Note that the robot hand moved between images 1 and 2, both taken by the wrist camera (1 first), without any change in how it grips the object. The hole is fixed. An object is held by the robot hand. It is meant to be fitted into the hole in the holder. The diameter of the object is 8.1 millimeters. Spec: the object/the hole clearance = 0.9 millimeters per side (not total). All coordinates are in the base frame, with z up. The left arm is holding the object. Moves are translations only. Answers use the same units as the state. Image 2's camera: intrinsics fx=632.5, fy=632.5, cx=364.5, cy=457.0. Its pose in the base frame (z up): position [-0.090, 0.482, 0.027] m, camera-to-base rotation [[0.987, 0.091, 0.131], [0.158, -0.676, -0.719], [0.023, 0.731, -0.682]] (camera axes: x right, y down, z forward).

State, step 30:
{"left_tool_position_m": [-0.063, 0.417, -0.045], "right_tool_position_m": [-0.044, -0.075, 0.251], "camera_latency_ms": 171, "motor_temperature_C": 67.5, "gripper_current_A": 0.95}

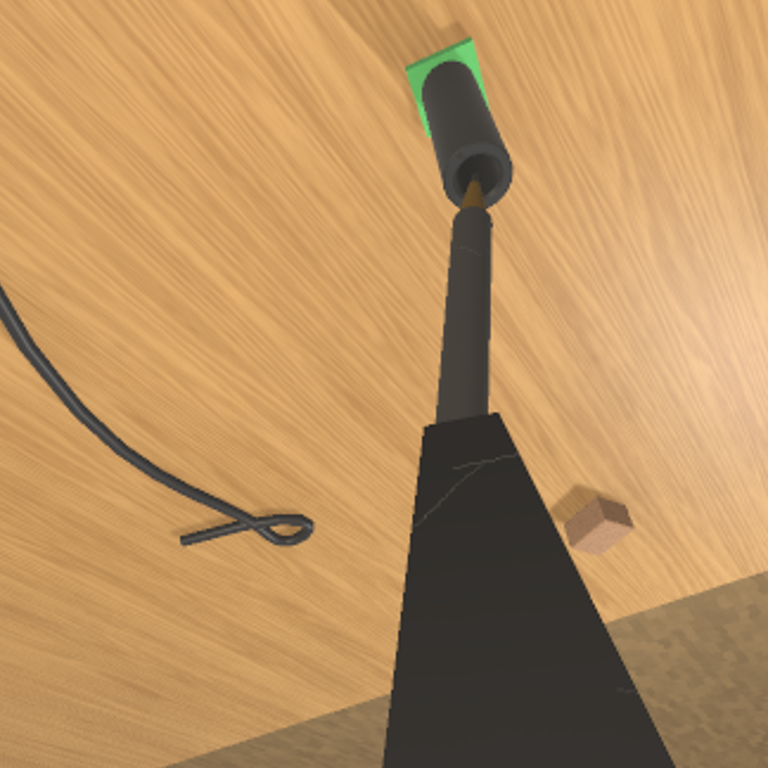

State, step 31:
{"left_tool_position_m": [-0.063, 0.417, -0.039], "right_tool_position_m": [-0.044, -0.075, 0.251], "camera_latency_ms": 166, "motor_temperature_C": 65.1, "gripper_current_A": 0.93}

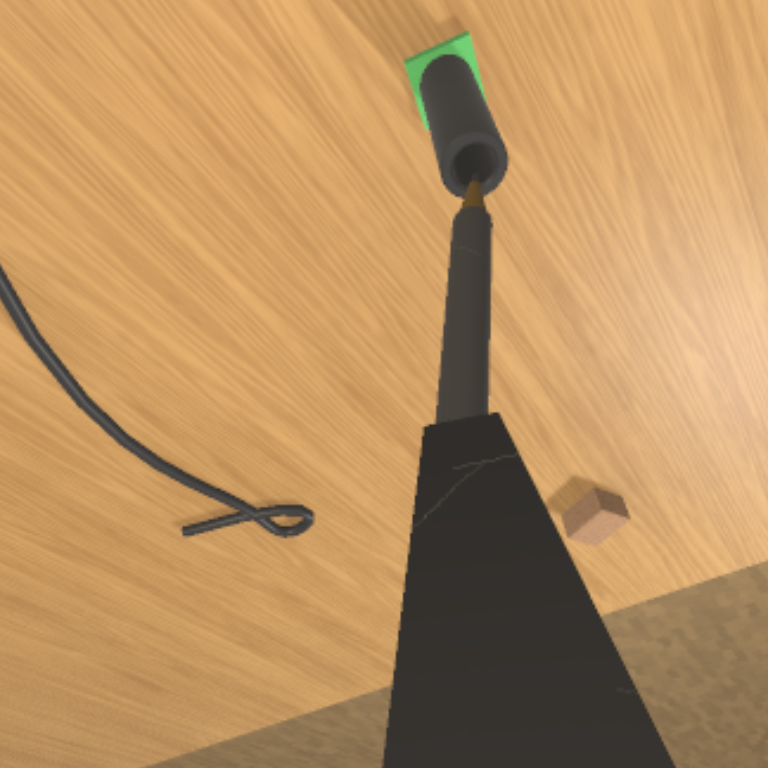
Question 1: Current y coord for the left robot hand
0.417 m

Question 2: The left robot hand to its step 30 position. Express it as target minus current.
[0.000, 0.000, -0.006]

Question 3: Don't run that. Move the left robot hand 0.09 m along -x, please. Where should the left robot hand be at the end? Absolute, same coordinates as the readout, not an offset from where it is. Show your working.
Now at [-0.063, 0.417, -0.039]
Move by [-0.090, 0.000, 0.000]
x: -0.063 - 0.090 = -0.153
y: 0.417 + 0.000 = 0.417
z: -0.039 + 0.000 = -0.039
Final answer: [-0.153, 0.417, -0.039]

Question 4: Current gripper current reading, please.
0.93 A
